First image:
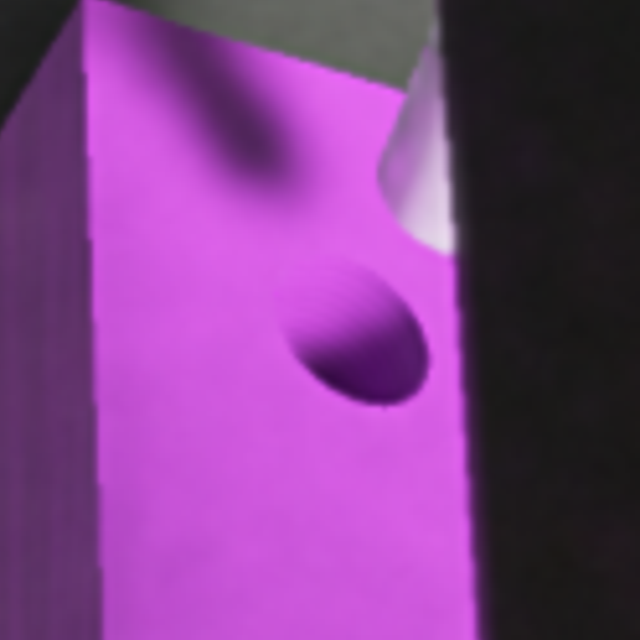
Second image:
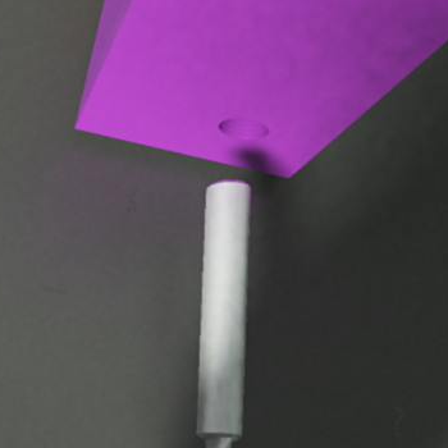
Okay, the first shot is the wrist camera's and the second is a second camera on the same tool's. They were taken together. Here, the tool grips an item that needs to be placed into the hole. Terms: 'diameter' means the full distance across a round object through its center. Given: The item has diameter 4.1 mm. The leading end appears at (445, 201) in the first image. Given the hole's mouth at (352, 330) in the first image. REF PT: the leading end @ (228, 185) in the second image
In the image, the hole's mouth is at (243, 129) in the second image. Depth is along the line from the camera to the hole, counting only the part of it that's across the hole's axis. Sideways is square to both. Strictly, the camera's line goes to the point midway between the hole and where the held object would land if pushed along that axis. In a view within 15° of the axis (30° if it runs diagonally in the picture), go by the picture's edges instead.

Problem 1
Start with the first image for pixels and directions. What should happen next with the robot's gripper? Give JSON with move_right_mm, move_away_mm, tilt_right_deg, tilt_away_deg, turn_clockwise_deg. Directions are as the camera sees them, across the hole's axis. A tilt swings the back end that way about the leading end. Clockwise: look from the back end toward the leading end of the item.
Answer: {"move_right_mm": -0.1, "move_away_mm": -0.3, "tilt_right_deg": 8, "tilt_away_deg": 6, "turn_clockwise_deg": 0}
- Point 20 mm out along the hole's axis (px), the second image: (200, 325)
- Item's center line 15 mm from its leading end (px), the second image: (222, 336)
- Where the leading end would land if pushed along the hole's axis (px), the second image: (240, 129)
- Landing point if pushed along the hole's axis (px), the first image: (358, 325)
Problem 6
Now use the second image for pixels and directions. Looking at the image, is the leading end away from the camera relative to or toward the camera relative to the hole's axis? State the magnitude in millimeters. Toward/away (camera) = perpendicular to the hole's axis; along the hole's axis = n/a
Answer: 0.2 mm away
